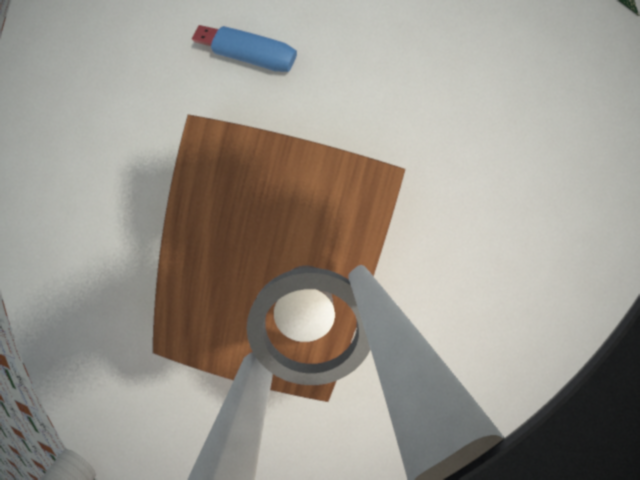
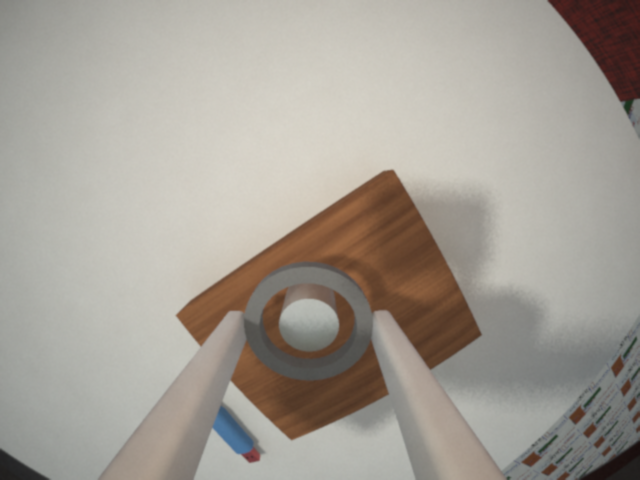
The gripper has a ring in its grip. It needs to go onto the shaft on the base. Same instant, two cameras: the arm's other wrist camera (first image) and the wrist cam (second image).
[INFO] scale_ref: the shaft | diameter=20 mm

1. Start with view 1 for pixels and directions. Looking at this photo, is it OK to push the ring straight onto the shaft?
Yes. It's lined up and straight, so push it straight on.
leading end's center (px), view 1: (310, 325)
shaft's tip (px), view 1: (304, 315)
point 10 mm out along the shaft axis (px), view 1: (302, 329)
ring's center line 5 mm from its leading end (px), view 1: (310, 333)
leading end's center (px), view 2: (308, 320)
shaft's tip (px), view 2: (308, 326)
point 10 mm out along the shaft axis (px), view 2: (308, 340)
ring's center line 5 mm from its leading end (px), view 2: (308, 327)
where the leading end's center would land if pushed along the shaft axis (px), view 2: (308, 317)
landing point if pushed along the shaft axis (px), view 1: (311, 322)
